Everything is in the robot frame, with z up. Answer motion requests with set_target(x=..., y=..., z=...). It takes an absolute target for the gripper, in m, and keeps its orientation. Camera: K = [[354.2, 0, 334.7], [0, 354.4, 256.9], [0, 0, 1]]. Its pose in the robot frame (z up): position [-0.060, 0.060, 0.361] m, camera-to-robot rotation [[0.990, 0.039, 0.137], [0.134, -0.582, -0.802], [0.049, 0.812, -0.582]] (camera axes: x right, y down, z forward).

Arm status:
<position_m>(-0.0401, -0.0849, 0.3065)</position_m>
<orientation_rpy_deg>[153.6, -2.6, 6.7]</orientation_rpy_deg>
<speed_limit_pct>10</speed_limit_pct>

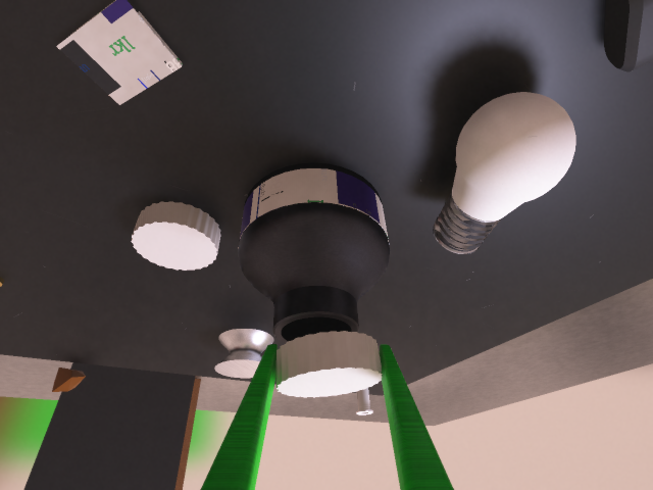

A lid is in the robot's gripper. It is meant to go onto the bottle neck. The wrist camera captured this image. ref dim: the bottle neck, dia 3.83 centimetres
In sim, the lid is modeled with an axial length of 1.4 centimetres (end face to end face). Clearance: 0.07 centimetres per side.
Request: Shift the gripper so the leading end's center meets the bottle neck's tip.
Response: set_target(x=-0.0443, y=-0.0870, z=0.2975)

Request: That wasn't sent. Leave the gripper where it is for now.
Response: set_target(x=-0.0401, y=-0.0849, z=0.3065)
